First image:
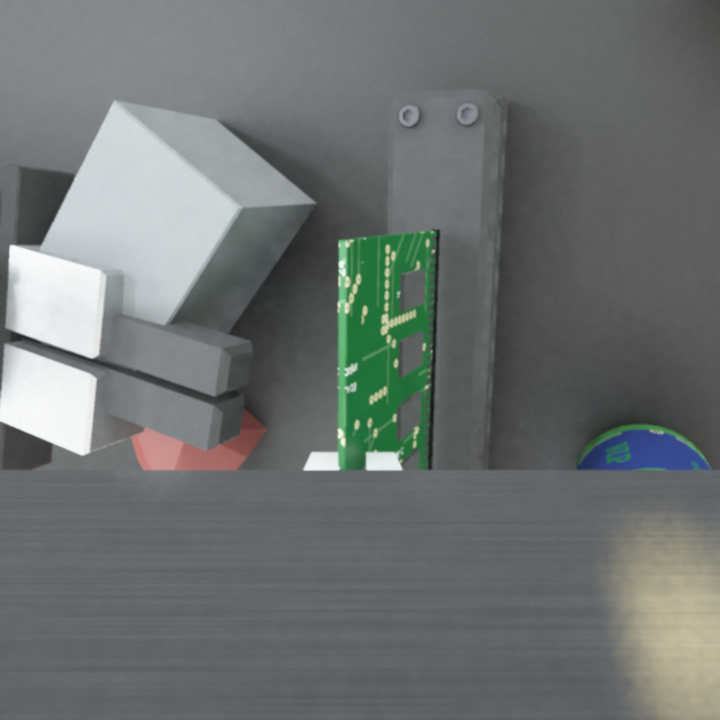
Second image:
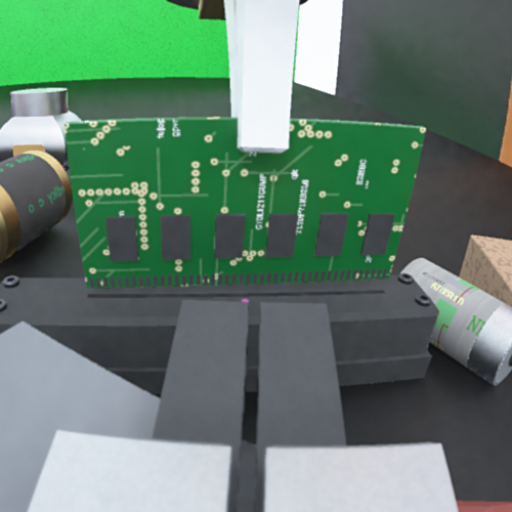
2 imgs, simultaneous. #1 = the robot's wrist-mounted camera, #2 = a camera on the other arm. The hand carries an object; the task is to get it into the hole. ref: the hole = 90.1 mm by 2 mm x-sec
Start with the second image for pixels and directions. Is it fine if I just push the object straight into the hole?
Not yet. Swing the object's tail end 7° away from the camera, pivoting on its leading end. Then slide it straight in.
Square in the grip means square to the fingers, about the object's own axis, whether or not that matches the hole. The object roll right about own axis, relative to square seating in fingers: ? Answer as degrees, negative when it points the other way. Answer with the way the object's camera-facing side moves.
-1
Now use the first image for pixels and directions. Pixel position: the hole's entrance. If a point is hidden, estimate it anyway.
(430, 410)
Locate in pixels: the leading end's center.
(426, 415)
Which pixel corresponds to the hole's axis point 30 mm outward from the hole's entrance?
(401, 454)
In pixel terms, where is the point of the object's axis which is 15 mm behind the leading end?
(405, 433)
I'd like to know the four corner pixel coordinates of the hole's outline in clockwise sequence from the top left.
(431, 237), (439, 237), (429, 563), (422, 562)
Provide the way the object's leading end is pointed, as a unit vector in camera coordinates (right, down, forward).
[0.42, -0.20, 0.89]
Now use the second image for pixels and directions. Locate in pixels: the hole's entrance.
(243, 294)
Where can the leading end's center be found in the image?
(244, 283)
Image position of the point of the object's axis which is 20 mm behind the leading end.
(248, 222)
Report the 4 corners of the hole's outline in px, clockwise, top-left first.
(94, 294), (378, 290), (380, 293), (93, 297)
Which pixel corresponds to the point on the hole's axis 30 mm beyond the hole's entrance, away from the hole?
(250, 197)
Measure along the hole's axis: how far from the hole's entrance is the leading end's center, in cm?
0.40 cm
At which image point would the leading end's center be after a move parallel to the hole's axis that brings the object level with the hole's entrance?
(243, 295)
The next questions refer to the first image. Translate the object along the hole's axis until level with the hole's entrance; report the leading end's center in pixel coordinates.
(430, 410)
